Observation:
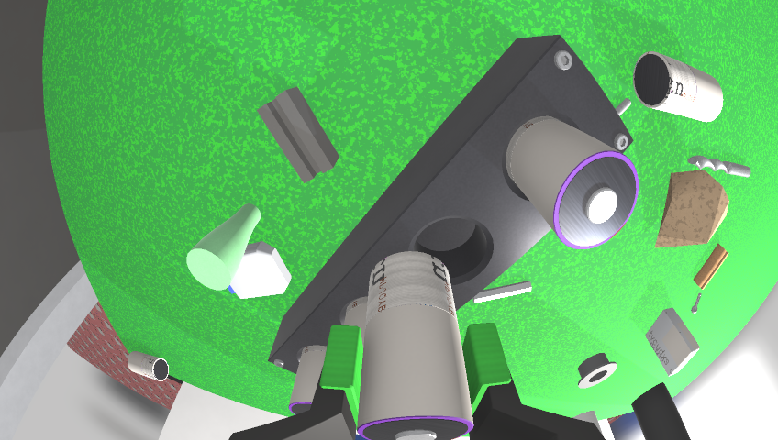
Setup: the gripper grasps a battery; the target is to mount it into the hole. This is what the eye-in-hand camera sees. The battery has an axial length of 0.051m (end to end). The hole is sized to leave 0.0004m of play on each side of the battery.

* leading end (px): (409, 281)
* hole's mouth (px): (451, 253)
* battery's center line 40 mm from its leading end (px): (414, 396)
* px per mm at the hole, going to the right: 2.8

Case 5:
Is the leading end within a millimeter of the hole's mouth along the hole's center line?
no
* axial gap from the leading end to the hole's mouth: 9.8 mm
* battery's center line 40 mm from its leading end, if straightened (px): (414, 392)
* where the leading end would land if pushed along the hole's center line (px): (408, 262)

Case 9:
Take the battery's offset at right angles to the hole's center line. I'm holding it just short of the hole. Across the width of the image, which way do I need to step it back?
To the right.

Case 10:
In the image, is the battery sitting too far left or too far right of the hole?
Left

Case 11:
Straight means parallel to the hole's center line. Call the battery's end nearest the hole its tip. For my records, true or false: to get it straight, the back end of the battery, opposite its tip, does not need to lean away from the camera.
True

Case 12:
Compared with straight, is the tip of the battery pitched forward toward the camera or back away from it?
The tip is pitched forward toward the camera.

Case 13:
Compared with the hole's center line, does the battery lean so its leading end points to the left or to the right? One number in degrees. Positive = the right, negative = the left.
0

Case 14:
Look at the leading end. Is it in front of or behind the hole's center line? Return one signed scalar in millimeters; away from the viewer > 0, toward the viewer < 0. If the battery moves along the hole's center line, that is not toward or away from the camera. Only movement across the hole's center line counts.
0.8
